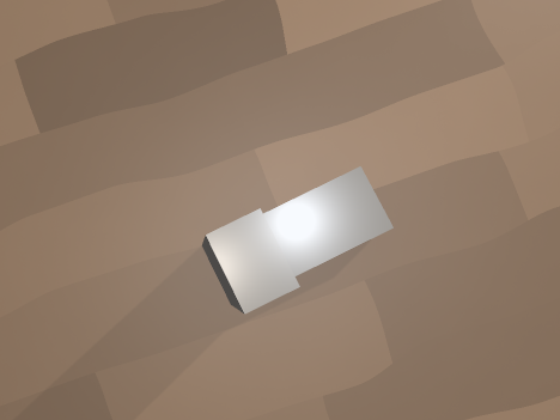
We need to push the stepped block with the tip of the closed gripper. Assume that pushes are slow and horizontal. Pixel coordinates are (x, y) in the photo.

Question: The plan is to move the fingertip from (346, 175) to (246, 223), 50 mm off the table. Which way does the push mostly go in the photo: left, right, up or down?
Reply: left

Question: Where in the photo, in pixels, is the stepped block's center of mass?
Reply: (275, 247)

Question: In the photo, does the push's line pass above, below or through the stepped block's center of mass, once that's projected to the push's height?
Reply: Above it

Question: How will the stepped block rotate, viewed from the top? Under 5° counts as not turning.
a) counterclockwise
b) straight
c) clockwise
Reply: a
